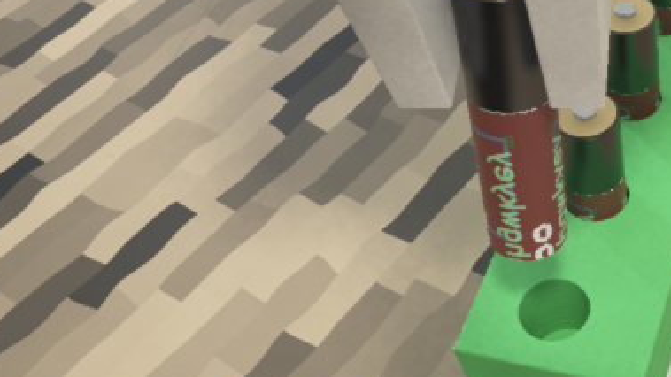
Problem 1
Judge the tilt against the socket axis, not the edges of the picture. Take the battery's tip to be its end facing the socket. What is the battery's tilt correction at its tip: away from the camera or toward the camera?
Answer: The tip needs 12° away from the camera.
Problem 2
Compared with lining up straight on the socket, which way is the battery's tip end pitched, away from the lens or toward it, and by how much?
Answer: Toward the lens, 12°
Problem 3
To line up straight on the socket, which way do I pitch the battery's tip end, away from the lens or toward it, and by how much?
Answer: Away from the lens, 12°
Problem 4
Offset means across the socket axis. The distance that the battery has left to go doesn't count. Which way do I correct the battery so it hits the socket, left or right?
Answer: right
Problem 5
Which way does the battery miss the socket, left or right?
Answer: left
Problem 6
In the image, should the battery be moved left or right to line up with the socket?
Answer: Right
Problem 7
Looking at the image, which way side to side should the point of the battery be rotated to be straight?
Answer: Right
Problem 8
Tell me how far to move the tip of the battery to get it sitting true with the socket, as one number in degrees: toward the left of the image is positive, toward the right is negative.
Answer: -6°
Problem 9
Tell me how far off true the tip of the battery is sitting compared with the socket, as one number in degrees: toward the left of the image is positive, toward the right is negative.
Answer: 6°
